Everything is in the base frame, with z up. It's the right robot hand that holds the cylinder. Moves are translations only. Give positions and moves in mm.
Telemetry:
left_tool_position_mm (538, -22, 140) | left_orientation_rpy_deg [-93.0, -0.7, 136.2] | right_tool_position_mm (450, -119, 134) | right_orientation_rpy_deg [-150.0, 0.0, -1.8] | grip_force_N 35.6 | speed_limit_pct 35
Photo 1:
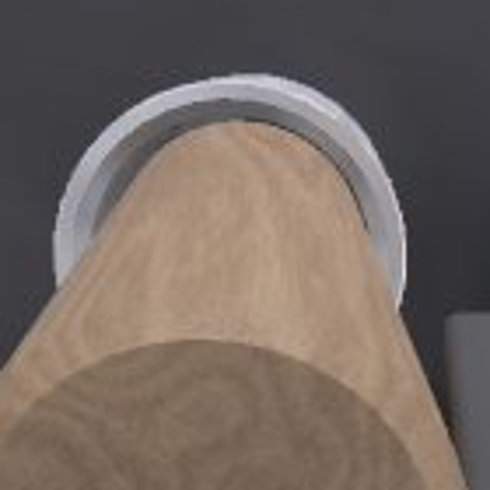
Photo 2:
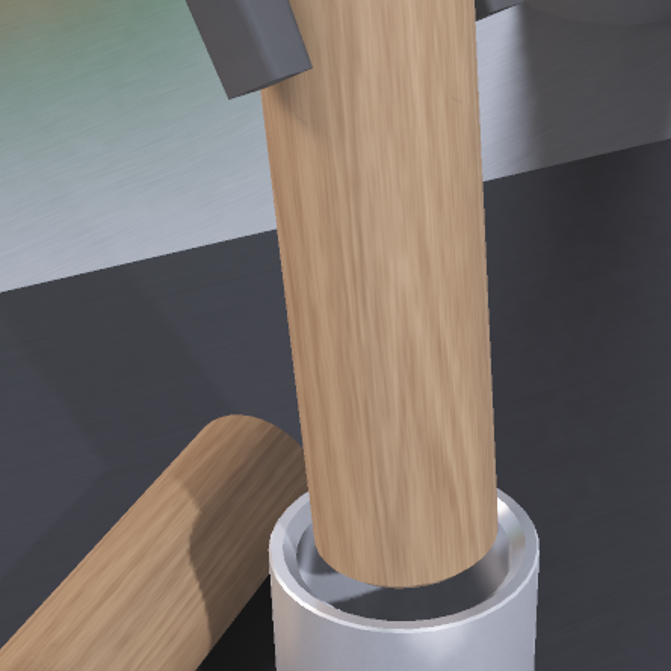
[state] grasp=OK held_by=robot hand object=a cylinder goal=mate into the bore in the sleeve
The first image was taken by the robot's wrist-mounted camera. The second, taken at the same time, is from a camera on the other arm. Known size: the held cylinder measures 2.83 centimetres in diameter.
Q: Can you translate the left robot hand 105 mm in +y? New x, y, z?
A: (538, 83, 140)
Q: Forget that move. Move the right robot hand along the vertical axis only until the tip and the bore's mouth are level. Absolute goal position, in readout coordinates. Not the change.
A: (450, -119, 131)
